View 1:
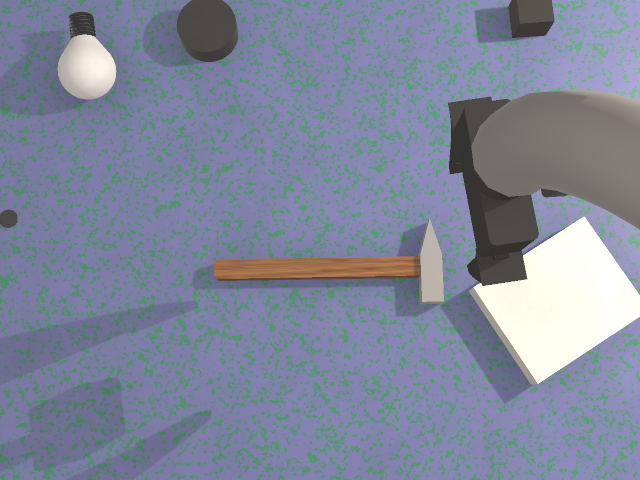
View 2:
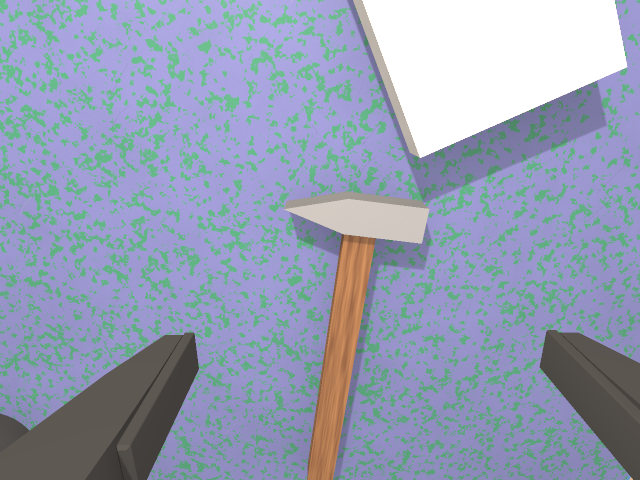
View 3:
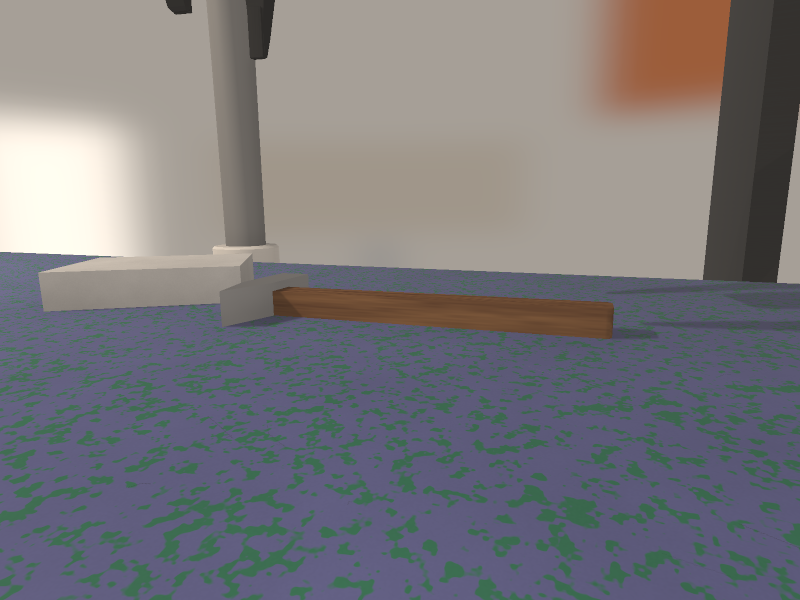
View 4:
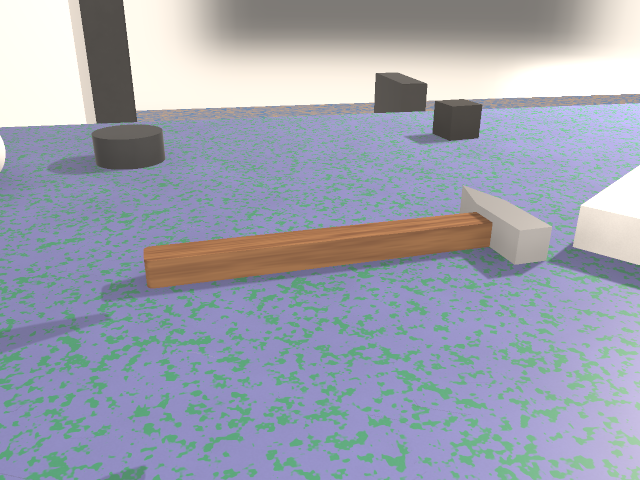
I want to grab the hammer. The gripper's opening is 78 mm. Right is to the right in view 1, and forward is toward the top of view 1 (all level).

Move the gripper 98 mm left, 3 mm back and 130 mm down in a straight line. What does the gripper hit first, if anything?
Nothing
